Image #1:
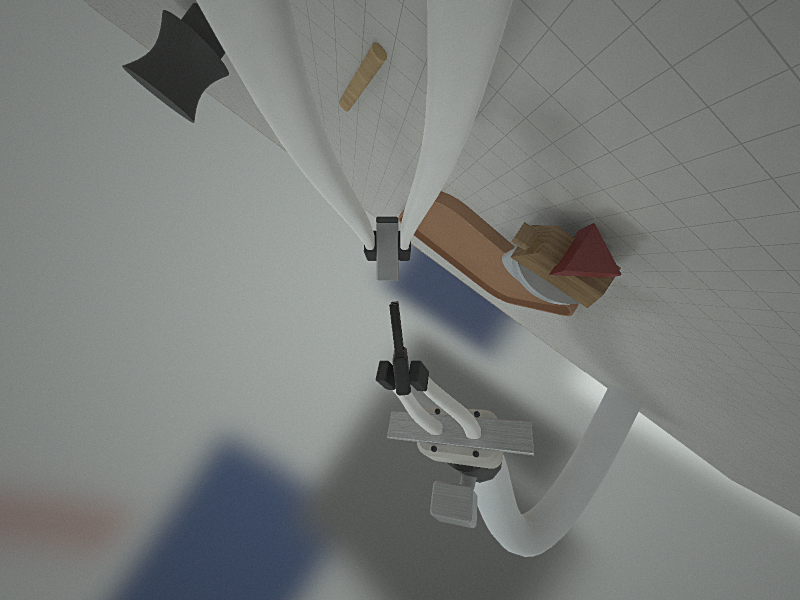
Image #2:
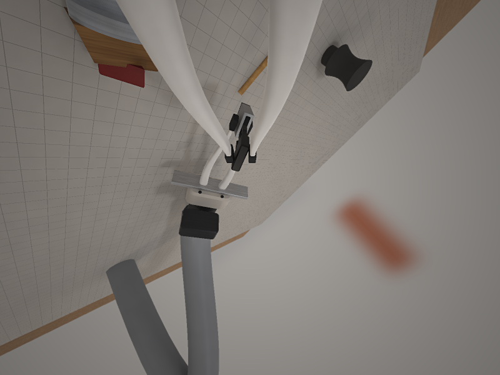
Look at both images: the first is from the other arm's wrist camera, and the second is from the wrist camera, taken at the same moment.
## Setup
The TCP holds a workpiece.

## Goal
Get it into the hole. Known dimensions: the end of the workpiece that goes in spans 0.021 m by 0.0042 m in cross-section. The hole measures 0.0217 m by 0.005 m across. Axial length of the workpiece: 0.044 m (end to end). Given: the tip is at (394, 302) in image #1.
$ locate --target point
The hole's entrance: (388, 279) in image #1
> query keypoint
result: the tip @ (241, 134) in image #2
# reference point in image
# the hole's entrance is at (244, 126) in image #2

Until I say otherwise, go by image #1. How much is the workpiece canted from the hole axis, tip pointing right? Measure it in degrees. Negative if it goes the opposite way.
-6.5
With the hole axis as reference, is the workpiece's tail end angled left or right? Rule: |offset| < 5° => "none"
right
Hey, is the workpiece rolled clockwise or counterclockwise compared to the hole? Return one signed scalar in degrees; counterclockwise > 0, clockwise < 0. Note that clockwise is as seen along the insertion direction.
0.7
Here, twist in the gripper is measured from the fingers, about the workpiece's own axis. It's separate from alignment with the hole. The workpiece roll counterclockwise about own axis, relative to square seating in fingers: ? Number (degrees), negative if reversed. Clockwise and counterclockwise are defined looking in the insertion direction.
-21.9
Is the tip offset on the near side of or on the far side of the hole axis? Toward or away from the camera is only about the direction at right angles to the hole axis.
near side
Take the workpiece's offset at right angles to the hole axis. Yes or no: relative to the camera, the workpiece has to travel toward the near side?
No
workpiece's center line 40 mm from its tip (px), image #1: (403, 378)
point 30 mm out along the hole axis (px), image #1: (388, 336)
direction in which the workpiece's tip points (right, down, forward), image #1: [-0.11, -0.99, -0.07]
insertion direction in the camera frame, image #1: [0.00, -0.99, -0.12]
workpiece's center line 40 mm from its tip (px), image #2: (240, 156)
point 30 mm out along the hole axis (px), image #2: (248, 140)
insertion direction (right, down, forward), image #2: [-0.13, -0.65, 0.75]
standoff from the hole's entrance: 11.7 mm
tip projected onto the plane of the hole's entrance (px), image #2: (240, 129)
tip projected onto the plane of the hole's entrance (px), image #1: (394, 279)
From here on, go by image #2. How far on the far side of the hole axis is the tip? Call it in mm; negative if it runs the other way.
1.5
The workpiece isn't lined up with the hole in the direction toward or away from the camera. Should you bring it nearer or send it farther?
Nearer
